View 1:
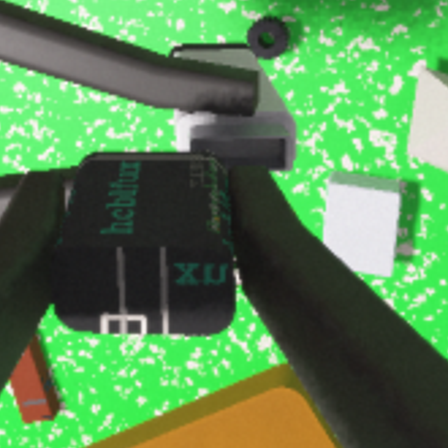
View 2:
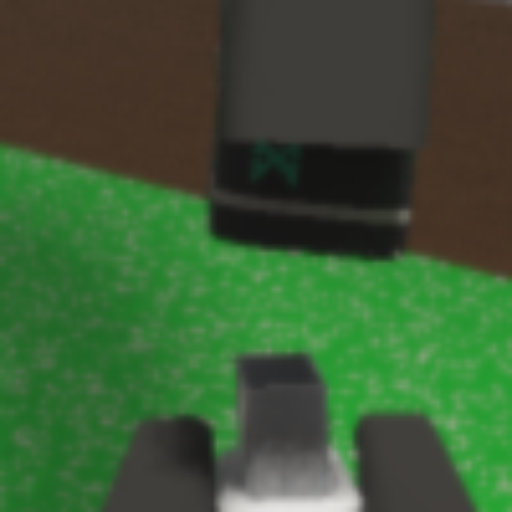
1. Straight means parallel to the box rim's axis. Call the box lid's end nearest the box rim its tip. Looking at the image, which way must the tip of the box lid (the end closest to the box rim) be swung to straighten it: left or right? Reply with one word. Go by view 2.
right
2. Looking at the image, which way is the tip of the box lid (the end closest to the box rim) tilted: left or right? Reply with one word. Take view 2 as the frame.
left
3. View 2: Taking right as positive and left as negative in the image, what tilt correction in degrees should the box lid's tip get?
8.6°
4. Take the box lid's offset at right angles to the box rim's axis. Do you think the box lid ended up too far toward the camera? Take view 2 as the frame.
Yes
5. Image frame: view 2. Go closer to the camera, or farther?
Farther.
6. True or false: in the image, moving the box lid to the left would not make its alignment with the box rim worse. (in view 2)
True
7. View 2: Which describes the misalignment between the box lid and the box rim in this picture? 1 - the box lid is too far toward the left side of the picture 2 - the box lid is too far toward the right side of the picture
2
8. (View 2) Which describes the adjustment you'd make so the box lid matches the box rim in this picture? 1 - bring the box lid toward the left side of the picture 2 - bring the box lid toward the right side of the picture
1
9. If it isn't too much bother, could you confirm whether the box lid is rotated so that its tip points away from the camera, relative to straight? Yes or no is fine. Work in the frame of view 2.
Yes
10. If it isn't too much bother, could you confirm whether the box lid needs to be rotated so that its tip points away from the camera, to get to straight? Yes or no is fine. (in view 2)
No
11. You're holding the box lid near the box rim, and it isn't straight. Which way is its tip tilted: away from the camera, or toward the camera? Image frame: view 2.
away
